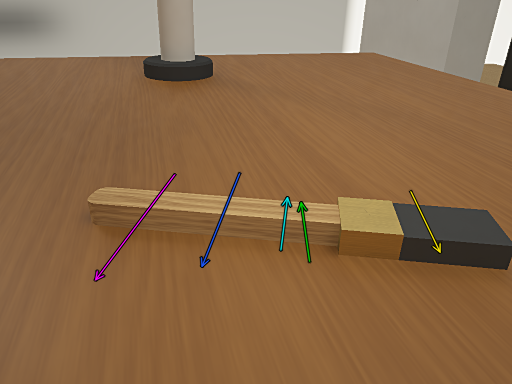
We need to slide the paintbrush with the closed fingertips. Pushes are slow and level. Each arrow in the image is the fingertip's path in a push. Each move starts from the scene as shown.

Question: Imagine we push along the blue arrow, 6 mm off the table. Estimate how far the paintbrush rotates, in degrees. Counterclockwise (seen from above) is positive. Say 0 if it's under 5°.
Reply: 31

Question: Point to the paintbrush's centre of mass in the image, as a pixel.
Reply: [311, 222]

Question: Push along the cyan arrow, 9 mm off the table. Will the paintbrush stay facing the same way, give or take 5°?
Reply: No.

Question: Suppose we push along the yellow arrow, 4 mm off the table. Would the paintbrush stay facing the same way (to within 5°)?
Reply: No.
